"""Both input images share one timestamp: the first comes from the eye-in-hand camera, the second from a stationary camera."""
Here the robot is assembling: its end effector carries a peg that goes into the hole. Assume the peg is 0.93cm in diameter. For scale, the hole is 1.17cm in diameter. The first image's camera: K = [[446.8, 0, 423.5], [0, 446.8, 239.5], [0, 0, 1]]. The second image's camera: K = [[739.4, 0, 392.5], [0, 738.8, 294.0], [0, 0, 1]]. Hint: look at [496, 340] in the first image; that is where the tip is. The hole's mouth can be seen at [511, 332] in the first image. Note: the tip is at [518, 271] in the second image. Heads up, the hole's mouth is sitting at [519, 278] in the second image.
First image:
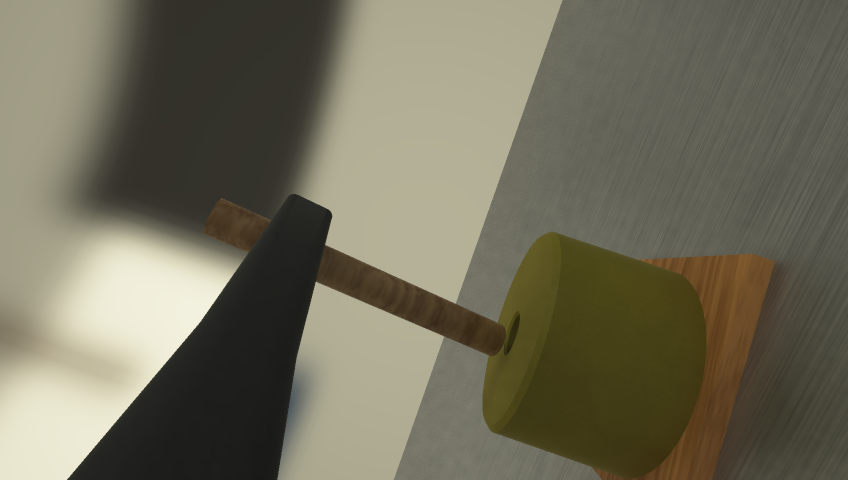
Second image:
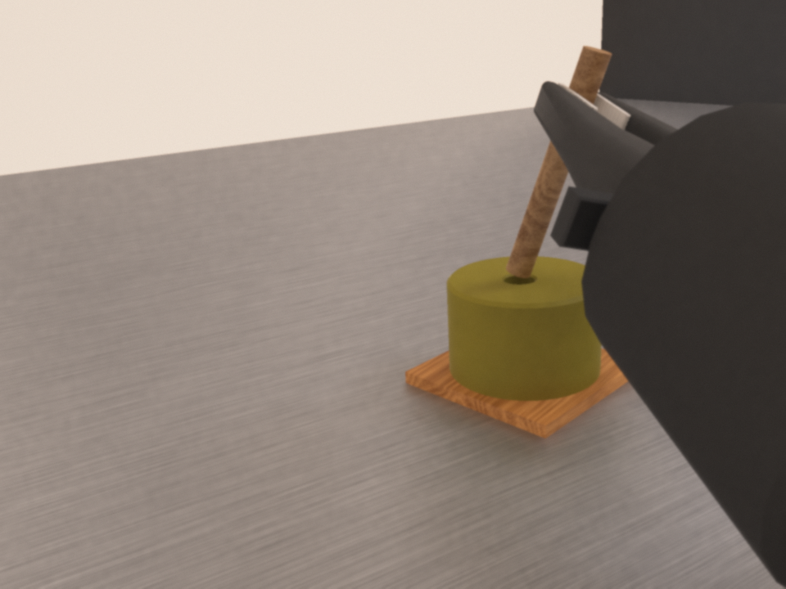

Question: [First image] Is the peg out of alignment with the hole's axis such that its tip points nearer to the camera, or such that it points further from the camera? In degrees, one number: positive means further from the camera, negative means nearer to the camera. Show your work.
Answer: If it were straight, the peg would be seen about 80° from end-on
It's seen about 61° from end-on
Its rear end leans 80 - 61 = 19° nearer to the camera, so its tip points further from the camera
Answer: 19

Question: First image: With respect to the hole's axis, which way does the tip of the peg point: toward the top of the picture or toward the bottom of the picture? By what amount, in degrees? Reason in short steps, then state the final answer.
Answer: Tip at [496, 340]
50 mm back along its center line: [332, 268]
If it were straight, that would be at [328, 283]
The difference has a component of 14.9 px toward the top of the picture
At about 3.76 px/mm, that's 14.9 / 3.76 = 4.0 mm
Its rear end leans asin(4.0 / 50) = 5° that way, so its tip points toward the bottom of the picture
Answer: Down, 5°

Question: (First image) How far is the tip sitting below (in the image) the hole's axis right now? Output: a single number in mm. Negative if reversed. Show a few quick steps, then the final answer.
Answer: Tip at [496, 340], hole at [511, 332]
Gap along the axis ≈ 3.9 mm
Pushed straight in, it lands at [509, 344]
Its miss has a component of 12.0 px toward the bottom of the picture
Scale that way ≈ 3.57 px/mm
Offset = 12.0 / 3.57 = 3.4 mm
Answer: 3.4

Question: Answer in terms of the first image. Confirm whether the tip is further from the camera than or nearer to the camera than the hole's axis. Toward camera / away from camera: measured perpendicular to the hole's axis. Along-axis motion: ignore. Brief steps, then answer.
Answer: The first image: tip at [496, 340], hole at [511, 332]
The second image: tip at [518, 271], hole at [519, 278]
Let g be the gap along the axis, d the offset away from the first image's camera, and s the offset downward in the first image
s ≈ 3.4 mm
In the first image it looks 3.5 mm out along the axis: 0.98 g + 0.21 d = 3.5
In the second image it looks -0.5 mm across the axis (right is positive): -0.85 d - 0.52 s = -0.5
Solving: g = 3.9 mm, d = -1.5 mm
Answer: Nearer
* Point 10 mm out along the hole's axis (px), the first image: [478, 321]
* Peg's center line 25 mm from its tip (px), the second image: [540, 209]
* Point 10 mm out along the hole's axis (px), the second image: [519, 252]
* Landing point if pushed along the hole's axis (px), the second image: [518, 281]

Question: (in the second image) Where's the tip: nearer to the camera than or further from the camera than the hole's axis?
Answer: Nearer

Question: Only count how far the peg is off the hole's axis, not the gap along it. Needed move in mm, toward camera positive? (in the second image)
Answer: -3.6 mm
